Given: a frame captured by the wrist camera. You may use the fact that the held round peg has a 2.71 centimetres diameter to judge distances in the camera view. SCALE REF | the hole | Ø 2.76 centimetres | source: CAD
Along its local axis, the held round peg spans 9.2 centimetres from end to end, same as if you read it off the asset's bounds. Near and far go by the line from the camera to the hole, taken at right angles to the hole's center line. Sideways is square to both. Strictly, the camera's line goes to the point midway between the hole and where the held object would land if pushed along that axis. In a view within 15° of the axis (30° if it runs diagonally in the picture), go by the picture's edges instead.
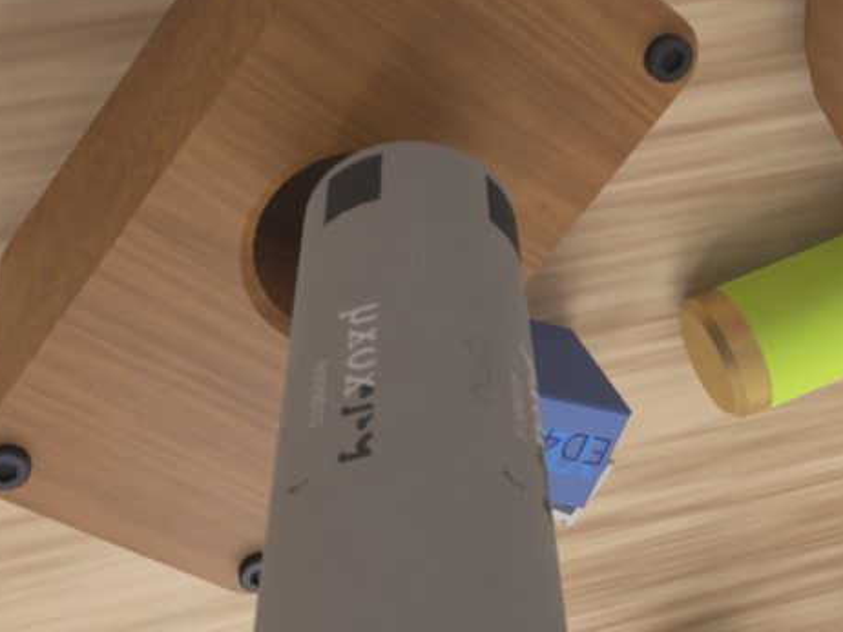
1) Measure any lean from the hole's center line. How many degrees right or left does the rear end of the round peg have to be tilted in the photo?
17.2° right.
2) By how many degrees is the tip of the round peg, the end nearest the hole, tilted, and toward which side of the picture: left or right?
17.2° to the right
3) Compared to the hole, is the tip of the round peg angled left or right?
Right.
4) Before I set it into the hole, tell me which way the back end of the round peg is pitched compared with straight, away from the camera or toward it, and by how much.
Away from the camera by 5.2°
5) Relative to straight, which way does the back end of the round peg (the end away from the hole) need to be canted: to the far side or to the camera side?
Camera side
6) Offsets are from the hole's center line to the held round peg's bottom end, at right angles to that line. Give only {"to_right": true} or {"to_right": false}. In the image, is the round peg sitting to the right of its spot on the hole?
{"to_right": true}
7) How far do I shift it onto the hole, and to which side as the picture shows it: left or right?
7.8 mm to the left
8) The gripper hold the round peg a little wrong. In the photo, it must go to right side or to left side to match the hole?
Left side
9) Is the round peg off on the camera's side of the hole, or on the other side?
the camera's side
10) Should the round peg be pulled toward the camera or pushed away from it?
pushed
